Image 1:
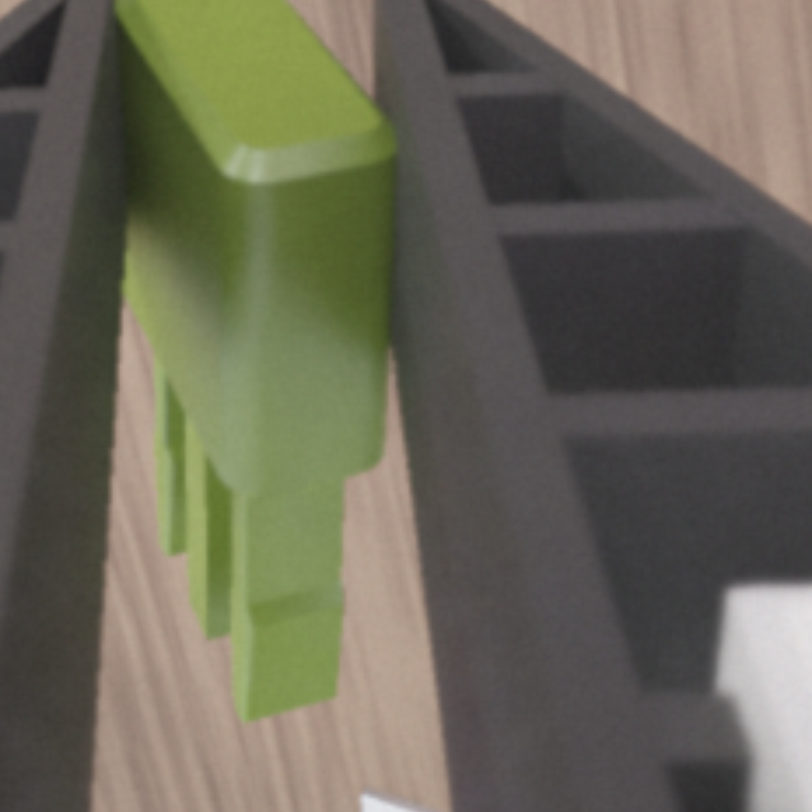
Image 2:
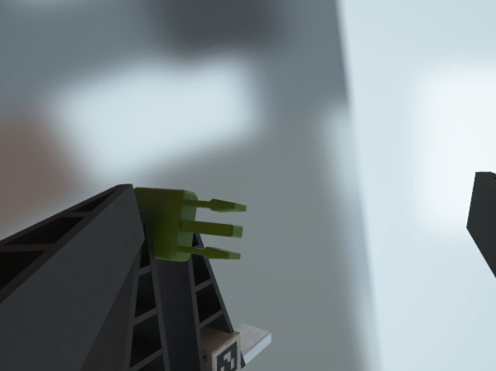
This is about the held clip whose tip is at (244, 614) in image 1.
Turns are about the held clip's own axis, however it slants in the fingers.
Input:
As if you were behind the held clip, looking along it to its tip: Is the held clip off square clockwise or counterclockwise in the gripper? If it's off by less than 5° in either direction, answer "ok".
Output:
Counterclockwise

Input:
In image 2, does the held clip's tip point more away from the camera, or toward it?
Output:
Toward
